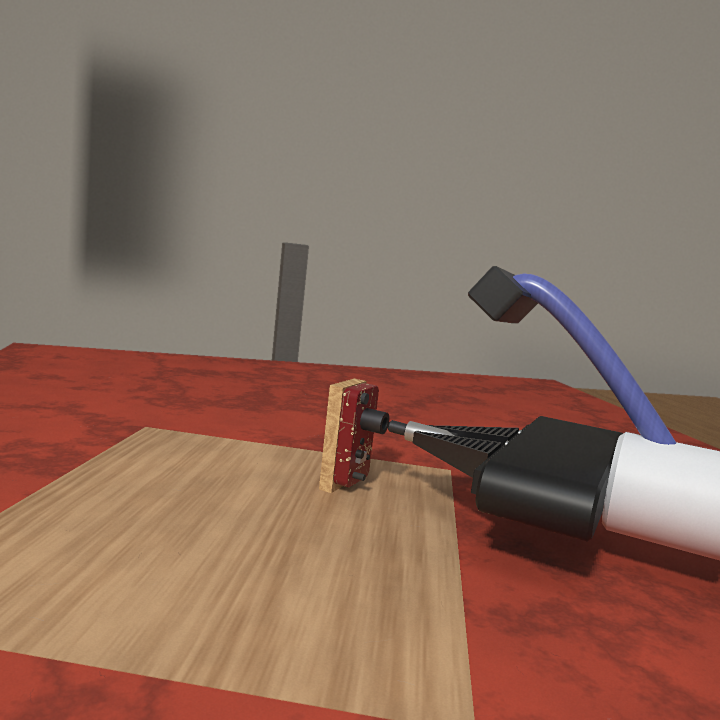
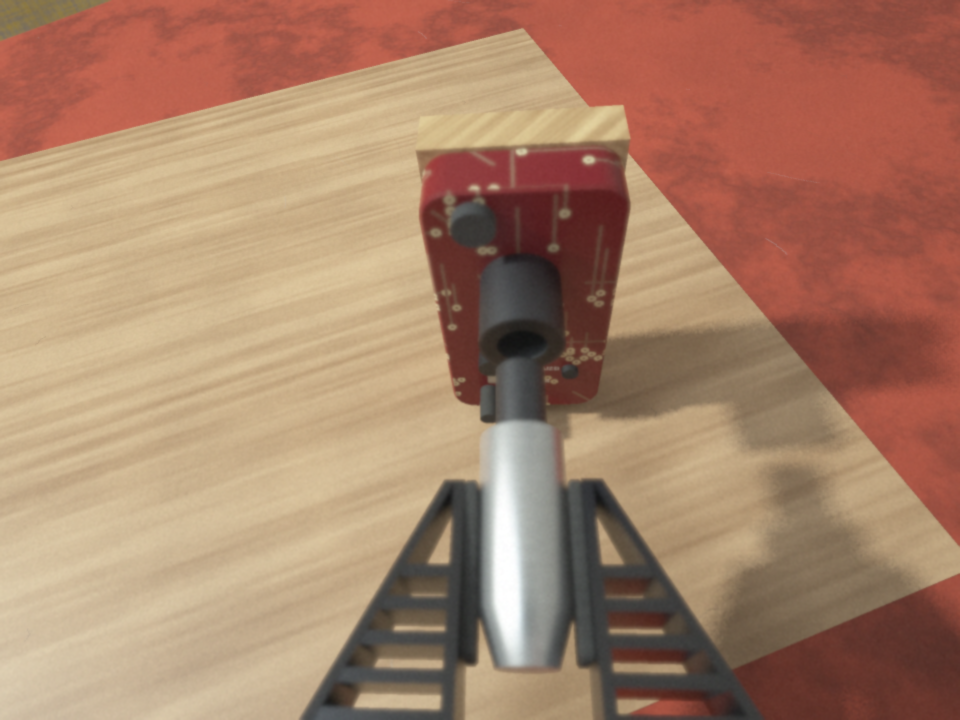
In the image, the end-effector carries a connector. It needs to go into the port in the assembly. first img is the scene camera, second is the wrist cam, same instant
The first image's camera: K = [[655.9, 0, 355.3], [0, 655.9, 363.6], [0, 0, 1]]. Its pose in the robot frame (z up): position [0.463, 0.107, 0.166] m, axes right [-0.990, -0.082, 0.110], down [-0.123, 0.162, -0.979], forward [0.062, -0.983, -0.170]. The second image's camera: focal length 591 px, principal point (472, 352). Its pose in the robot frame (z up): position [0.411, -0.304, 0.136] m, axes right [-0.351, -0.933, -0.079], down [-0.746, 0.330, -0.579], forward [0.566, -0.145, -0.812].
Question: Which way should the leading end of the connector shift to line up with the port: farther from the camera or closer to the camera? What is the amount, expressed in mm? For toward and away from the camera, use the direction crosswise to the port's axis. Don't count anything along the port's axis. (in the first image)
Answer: 0.3 mm farther
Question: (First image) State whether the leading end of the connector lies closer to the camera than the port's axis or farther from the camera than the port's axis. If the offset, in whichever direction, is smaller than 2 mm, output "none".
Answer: none
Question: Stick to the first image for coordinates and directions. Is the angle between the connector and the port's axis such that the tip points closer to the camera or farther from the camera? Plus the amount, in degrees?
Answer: 0°
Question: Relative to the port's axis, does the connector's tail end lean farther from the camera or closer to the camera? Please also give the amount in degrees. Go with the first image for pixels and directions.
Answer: 0°
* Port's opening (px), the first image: (384, 423)
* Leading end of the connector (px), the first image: (389, 425)
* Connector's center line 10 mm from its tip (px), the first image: (403, 429)
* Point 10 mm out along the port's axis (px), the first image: (398, 426)
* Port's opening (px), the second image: (522, 345)
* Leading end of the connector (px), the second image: (519, 365)
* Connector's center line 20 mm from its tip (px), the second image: (522, 475)
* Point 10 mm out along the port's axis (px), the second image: (523, 394)
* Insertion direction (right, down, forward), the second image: [0.03, -0.82, 0.58]
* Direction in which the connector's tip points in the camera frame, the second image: [0.02, -0.83, 0.56]
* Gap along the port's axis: 3.8 mm
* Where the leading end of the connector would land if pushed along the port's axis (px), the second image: (519, 347)
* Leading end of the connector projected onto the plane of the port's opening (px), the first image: (384, 424)
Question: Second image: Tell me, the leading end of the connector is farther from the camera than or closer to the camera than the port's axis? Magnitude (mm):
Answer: 0.5 mm farther
